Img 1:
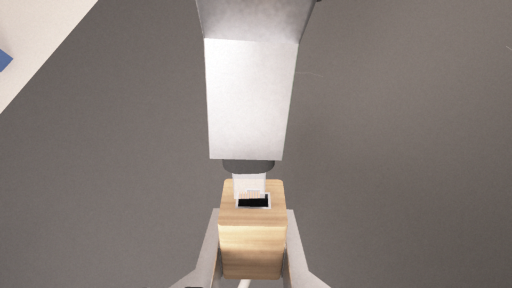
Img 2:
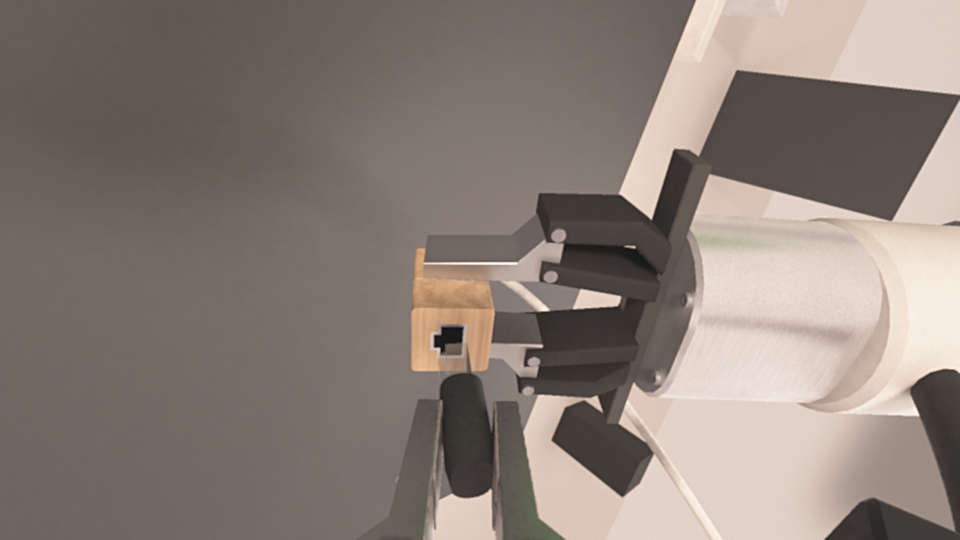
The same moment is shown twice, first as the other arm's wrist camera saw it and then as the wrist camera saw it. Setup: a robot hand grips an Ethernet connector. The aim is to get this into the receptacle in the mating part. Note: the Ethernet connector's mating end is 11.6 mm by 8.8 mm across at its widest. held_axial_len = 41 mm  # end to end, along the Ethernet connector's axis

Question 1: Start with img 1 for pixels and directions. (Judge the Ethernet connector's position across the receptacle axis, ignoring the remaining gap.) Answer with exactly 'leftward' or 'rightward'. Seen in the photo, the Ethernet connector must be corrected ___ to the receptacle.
rightward
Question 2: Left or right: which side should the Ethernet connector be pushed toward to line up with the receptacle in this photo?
right
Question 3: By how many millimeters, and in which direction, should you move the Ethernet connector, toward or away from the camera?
1.2 mm away from the camera
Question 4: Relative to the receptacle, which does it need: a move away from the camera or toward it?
away
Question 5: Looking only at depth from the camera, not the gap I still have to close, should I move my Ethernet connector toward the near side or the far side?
Toward the far side.
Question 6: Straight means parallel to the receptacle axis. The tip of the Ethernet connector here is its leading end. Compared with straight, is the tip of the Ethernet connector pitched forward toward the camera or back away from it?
The tip is pitched back away from the camera.
